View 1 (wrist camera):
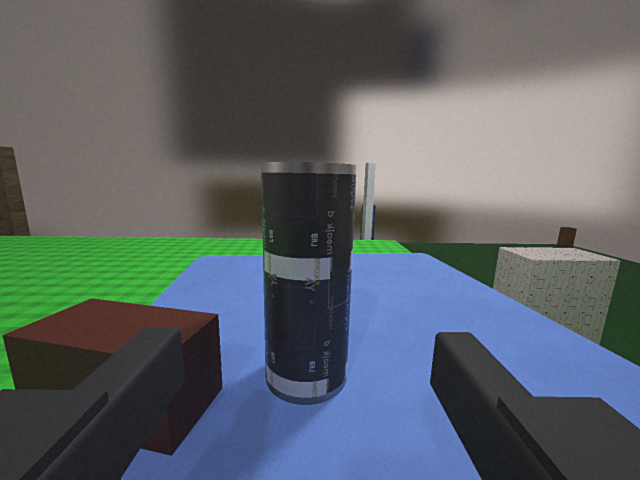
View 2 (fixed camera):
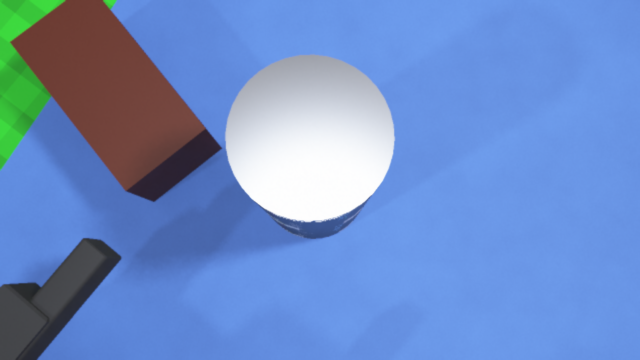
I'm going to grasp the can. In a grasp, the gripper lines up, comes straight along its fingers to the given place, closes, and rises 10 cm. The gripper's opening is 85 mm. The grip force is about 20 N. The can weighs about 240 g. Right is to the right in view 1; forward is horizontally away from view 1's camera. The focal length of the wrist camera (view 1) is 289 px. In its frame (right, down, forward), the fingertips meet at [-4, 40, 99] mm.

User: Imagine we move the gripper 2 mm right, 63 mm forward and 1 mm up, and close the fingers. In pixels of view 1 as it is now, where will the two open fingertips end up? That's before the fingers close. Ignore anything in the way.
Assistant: [239, 284] and [392, 287]

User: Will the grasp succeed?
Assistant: No
